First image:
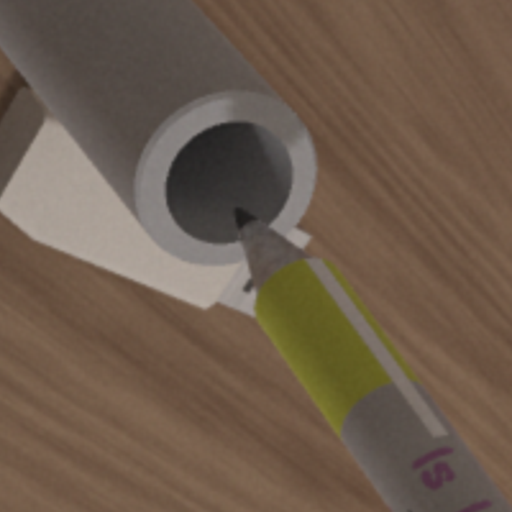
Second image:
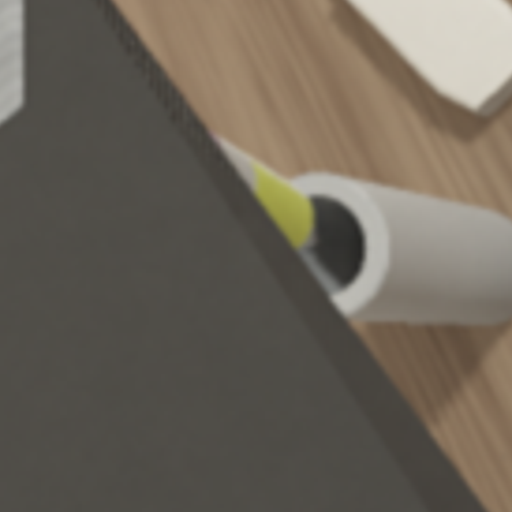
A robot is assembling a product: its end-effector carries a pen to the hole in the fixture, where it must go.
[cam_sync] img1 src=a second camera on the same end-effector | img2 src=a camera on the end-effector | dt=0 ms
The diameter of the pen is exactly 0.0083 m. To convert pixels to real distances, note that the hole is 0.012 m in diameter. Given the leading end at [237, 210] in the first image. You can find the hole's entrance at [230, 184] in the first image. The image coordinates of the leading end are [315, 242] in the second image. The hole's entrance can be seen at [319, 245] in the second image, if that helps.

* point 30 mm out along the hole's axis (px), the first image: [399, 383]
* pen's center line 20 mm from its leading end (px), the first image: [354, 373]
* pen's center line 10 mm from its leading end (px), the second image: [280, 220]
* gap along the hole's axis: 3 mm
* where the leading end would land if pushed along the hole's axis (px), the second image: [327, 243]
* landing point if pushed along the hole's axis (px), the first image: [220, 190]
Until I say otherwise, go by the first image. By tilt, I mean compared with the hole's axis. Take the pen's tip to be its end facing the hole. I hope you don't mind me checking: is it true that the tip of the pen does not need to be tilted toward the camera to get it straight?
Yes
